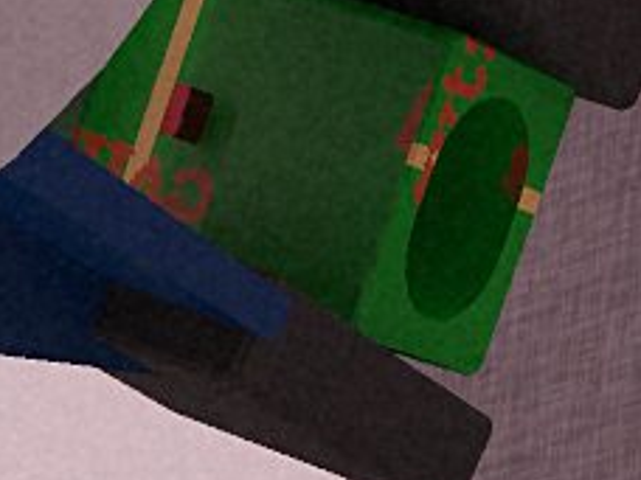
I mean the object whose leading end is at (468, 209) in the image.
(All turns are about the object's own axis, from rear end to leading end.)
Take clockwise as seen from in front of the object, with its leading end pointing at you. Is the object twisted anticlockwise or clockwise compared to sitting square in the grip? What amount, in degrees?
9 deg anticlockwise
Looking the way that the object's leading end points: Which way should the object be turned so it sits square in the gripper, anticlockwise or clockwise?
anticlockwise
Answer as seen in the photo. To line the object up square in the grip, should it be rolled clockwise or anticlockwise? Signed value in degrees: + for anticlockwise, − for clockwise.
-9
